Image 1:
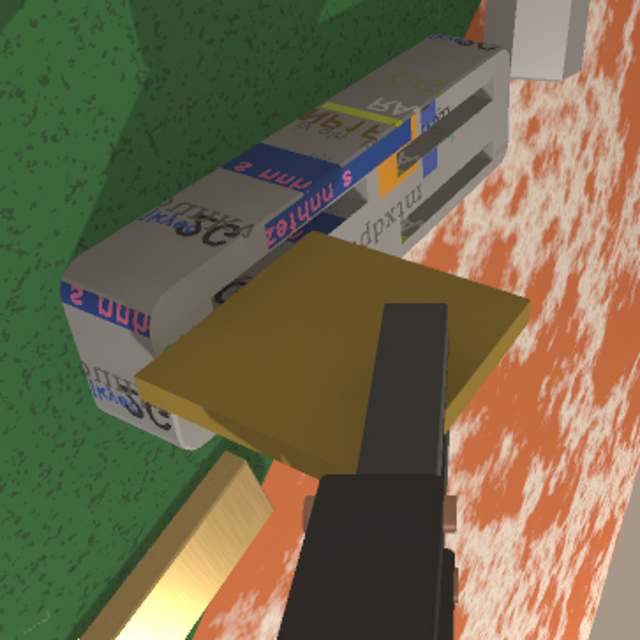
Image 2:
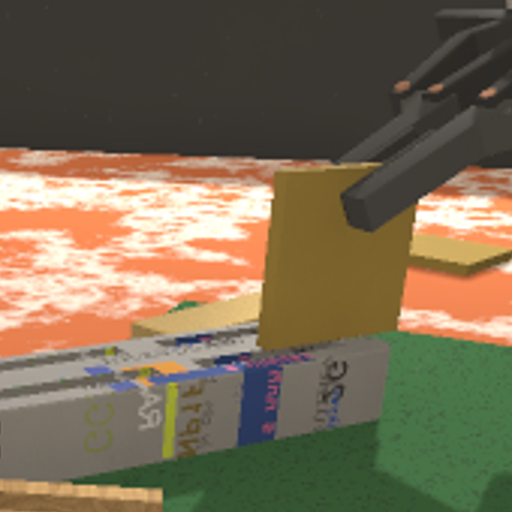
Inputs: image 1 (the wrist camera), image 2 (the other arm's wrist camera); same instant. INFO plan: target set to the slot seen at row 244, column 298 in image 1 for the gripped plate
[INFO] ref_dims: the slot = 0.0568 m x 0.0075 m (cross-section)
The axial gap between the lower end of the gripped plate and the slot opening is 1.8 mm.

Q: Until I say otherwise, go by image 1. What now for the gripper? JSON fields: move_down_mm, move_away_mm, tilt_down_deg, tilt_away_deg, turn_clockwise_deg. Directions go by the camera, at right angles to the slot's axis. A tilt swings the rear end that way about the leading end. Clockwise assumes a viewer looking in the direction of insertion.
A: {"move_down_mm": -17.4, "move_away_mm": 16.8, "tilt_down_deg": 0, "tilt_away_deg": 0, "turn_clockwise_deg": 1}
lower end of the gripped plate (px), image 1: [234, 305]
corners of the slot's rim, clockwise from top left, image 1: [210, 297], [366, 177], [368, 202], [216, 325]
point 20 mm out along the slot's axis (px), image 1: [369, 267]
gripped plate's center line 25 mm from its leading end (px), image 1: [330, 341]
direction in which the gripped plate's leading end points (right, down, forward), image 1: [-0.89, -0.26, 0.39]
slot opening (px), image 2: [270, 352]
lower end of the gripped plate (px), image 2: [328, 338]
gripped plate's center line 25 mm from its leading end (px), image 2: [338, 264]
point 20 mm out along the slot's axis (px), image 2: [276, 293]
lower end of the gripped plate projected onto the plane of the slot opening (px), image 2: [327, 343]
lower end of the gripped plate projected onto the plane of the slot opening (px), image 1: [228, 303]
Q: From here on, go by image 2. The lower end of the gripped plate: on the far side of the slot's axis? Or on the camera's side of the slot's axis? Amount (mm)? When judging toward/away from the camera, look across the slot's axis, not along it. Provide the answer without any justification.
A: 16.5 mm to the far side
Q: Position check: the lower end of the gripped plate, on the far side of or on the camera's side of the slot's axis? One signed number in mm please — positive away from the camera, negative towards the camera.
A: +16.5
